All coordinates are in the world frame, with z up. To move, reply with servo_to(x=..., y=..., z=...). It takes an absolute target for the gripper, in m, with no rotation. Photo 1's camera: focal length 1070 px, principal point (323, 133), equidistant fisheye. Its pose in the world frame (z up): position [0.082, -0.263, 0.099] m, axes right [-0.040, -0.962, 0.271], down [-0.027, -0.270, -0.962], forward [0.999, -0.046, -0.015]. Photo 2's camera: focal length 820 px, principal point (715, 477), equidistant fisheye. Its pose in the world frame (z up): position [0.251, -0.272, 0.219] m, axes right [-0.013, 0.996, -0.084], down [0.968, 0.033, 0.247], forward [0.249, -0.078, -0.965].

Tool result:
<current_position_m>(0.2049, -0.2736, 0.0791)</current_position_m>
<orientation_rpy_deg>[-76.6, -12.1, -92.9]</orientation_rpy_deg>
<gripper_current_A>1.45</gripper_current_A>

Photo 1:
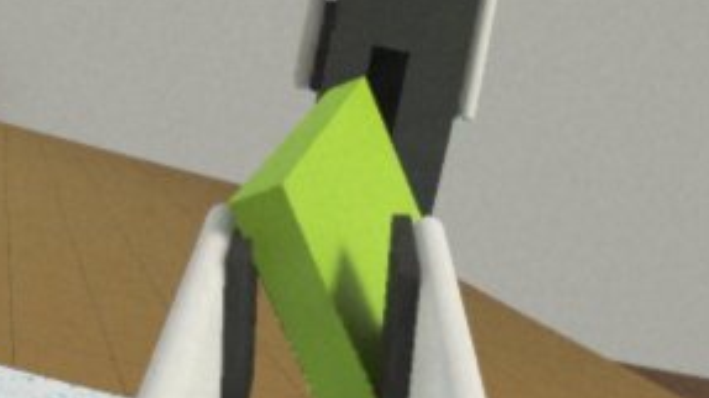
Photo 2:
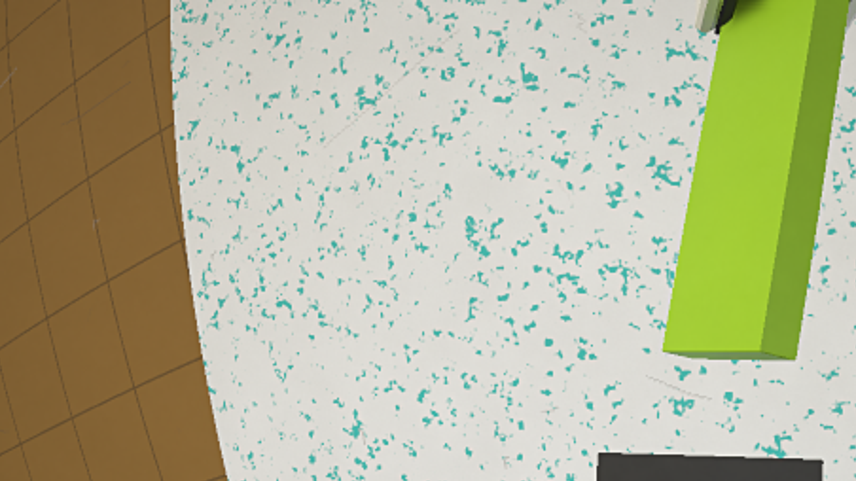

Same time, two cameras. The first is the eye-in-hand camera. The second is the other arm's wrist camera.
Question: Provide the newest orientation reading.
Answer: [-76.6, -12.1, -92.9]
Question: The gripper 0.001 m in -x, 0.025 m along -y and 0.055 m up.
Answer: servo_to(x=0.2039, y=-0.2986, z=0.1341)
